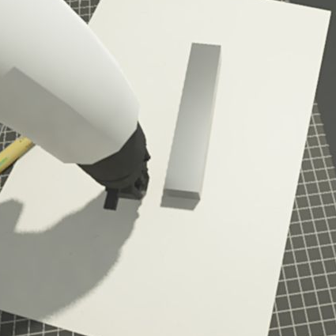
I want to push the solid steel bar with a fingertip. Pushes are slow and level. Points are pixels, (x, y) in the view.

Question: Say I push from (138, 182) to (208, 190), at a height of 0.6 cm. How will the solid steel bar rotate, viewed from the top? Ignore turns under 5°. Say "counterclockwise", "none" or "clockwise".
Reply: counterclockwise
